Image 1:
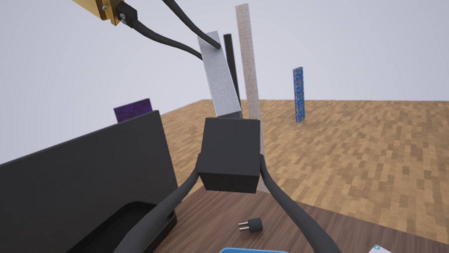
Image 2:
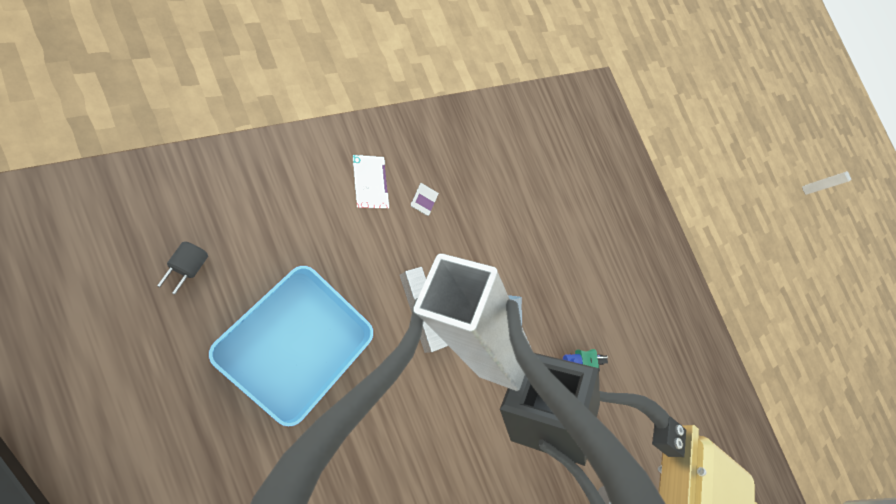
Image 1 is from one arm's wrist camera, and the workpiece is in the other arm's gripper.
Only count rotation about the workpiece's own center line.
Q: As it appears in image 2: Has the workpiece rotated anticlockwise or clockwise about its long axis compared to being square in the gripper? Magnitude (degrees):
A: 20 degrees clockwise

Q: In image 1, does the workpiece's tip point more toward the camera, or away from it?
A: toward

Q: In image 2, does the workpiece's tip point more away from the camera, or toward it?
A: away
